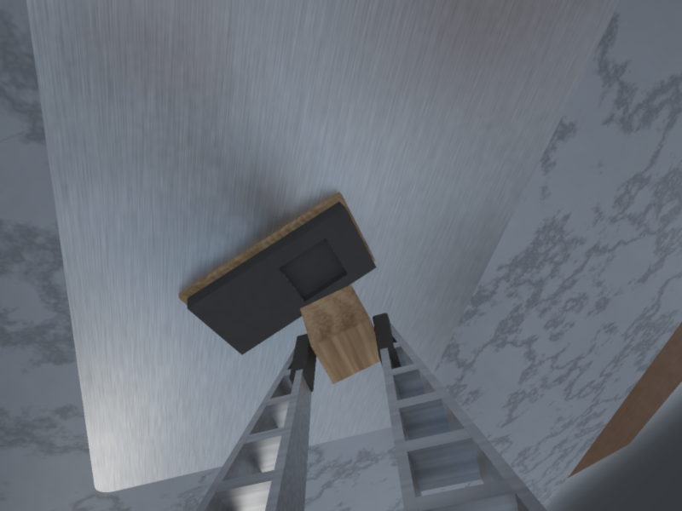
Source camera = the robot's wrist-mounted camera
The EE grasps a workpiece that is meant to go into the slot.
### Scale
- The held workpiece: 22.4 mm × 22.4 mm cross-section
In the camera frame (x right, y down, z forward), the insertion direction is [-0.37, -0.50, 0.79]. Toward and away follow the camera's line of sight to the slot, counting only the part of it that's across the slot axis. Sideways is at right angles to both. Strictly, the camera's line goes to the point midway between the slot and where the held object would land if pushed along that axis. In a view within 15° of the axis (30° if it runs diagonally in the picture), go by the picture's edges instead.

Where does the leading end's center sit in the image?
(335, 315)
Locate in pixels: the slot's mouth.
(314, 271)
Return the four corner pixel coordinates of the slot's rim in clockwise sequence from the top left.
(278, 268), (325, 238), (347, 274), (304, 302)
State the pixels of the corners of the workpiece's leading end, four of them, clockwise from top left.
(299, 308), (350, 283), (367, 321), (320, 344)
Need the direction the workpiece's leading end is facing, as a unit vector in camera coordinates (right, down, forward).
[-0.27, -0.46, 0.84]
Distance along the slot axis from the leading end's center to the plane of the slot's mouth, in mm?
34 mm
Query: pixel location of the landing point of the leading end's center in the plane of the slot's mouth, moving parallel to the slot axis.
(310, 271)
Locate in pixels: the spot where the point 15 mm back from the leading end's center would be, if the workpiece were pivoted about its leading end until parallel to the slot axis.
(348, 340)
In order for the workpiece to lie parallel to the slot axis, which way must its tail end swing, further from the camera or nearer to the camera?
further
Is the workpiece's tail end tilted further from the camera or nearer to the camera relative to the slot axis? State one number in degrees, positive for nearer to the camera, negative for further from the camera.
5.3
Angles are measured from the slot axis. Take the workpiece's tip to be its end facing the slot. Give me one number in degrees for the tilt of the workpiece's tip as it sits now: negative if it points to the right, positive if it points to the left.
-4.1°
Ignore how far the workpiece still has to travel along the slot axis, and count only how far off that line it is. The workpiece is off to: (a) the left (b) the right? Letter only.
a
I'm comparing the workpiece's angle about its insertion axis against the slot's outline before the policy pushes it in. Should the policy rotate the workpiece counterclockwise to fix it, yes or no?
Yes.
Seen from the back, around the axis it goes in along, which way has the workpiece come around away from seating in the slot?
Clockwise
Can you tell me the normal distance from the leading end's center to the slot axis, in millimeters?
2 mm
